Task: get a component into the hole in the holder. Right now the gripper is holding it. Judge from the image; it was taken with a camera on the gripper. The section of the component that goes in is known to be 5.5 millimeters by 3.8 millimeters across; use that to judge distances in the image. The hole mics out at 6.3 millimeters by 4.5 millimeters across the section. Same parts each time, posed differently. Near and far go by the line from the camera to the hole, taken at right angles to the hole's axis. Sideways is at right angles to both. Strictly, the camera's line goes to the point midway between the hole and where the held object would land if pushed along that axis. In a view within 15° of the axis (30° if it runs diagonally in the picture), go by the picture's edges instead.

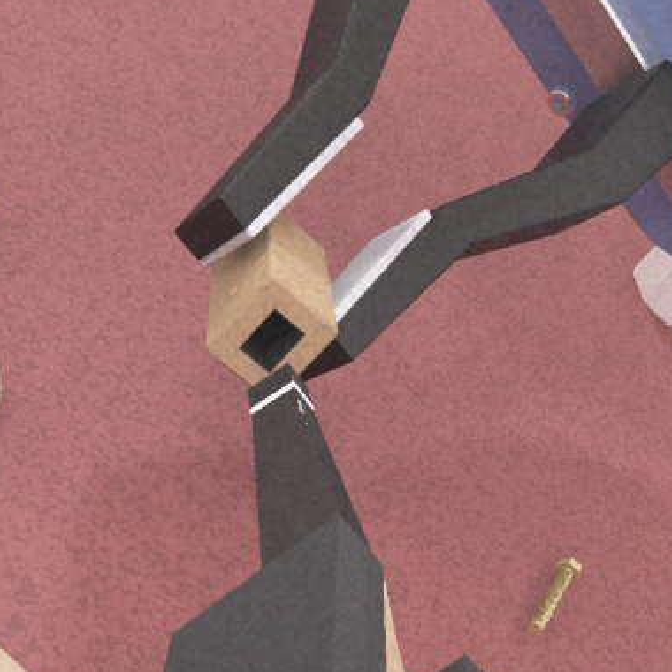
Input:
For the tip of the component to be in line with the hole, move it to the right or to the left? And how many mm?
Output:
0 mm

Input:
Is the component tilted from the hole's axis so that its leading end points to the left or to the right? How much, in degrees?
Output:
left, 5 degrees
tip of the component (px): [276, 387]
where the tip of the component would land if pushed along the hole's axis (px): [273, 327]

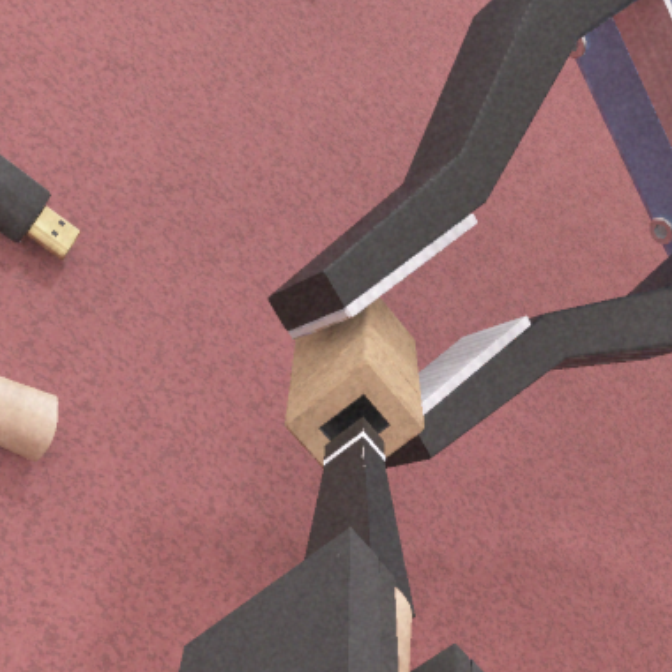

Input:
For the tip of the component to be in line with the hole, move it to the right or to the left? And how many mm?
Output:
0 mm

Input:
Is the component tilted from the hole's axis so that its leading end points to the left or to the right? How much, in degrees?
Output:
0 degrees
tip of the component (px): [354, 442]
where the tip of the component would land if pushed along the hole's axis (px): [354, 426]

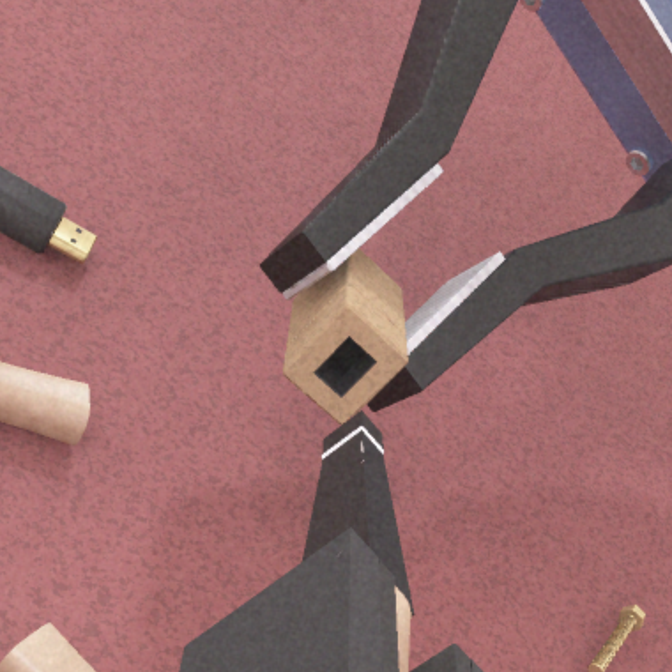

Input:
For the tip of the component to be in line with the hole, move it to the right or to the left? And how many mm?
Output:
left, 1 mm

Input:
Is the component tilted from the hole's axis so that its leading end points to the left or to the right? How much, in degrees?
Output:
0 degrees
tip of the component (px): [353, 435]
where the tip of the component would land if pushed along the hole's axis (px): [353, 364]

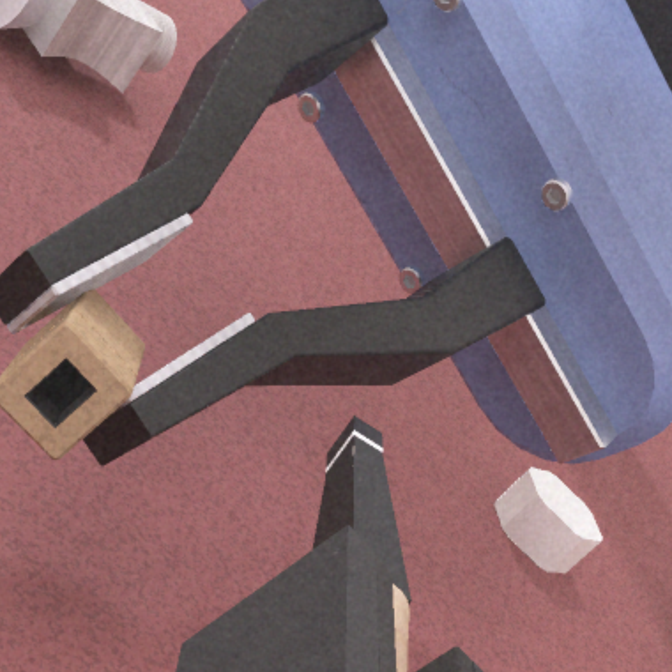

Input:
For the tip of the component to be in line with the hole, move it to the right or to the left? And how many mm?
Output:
left, 33 mm

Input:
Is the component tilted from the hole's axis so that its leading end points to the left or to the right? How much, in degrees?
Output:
right, 6 degrees
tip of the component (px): [354, 442]
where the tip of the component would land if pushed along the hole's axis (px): [347, 425]

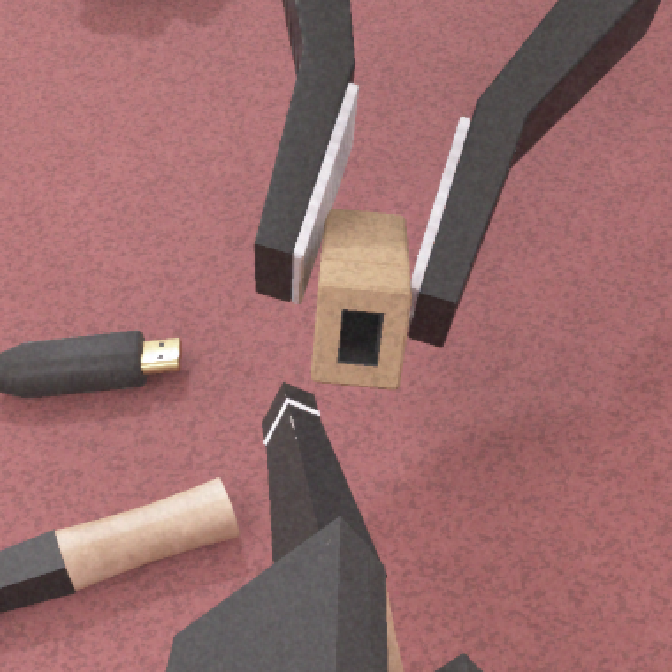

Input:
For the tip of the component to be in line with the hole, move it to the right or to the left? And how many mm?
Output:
right, 8 mm

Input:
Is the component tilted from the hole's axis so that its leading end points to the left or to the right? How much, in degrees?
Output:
left, 9 degrees
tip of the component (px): [287, 407]
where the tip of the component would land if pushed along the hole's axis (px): [293, 354]

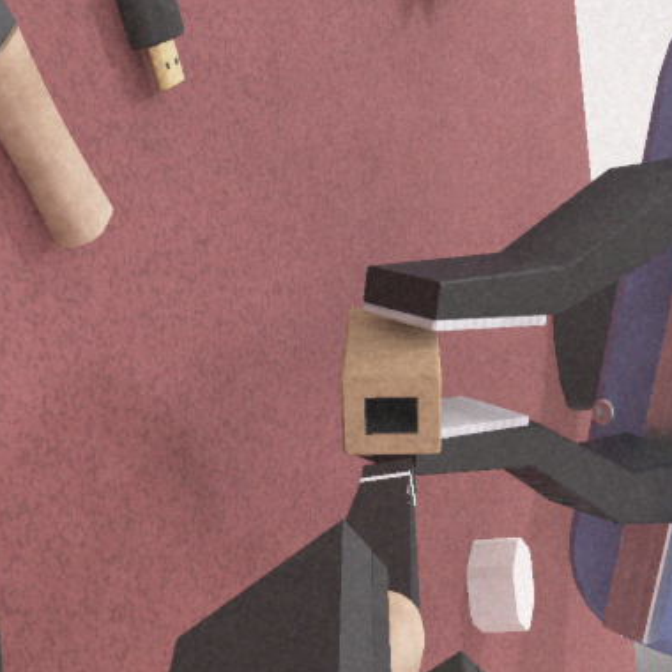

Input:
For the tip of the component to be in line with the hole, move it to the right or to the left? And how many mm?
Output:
0 mm

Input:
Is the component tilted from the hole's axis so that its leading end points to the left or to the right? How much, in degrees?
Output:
right, 3 degrees
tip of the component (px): [390, 476]
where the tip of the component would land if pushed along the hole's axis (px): [391, 415]

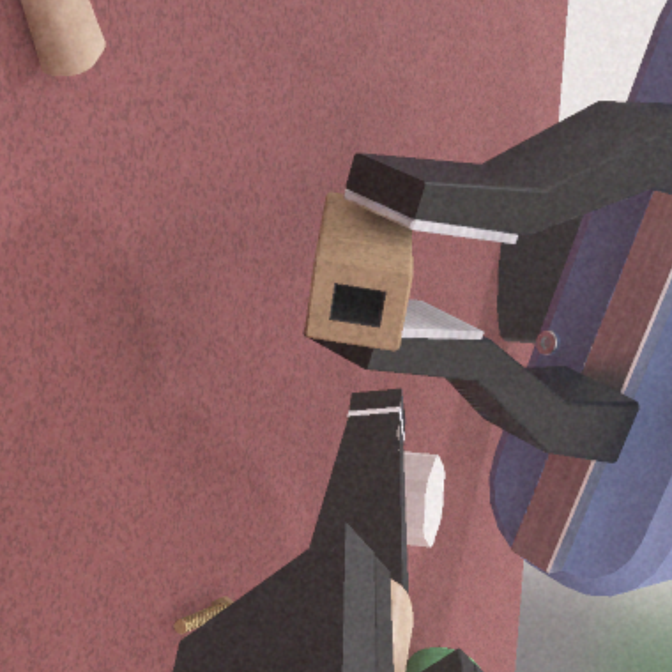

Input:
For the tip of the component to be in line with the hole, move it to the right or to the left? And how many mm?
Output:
left, 3 mm

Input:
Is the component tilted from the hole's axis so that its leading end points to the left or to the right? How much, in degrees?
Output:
right, 2 degrees
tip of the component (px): [378, 405]
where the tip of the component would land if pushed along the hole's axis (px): [383, 309]

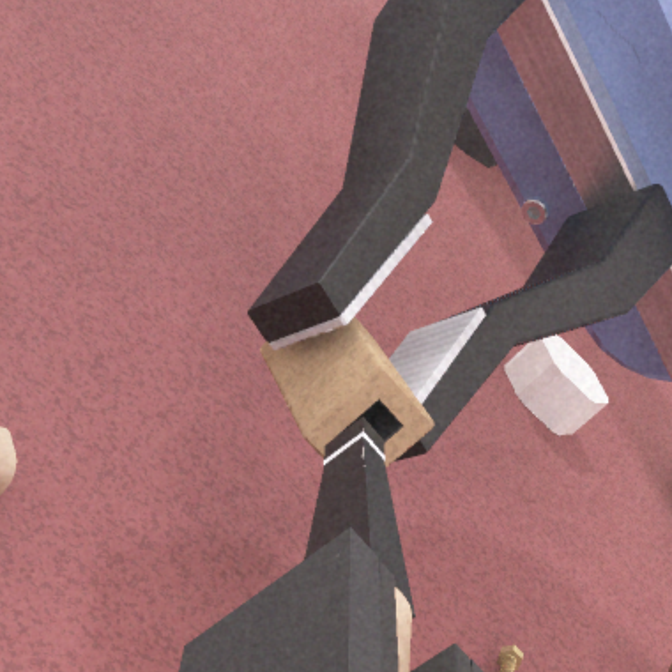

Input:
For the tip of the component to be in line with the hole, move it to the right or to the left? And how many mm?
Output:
right, 2 mm

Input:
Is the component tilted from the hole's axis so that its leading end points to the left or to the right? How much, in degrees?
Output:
right, 12 degrees
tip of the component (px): [354, 442]
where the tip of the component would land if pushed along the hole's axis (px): [339, 416]
